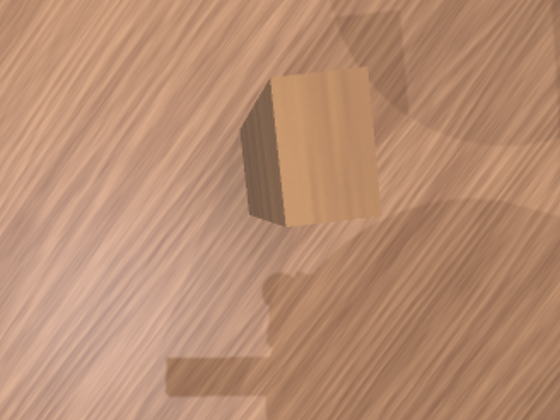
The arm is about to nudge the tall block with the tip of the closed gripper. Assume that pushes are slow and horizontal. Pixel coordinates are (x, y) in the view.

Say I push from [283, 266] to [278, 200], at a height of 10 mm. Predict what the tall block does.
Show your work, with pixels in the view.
In the view, it goes mostly up.
The center of mass is at [292, 161]. Projected to the push's height, it's at [275, 168].
The push's line passes through the center of mass.
Pushing up, through the center of mass, slides it with almost no turn.
Answer: It slides along with almost no turn.
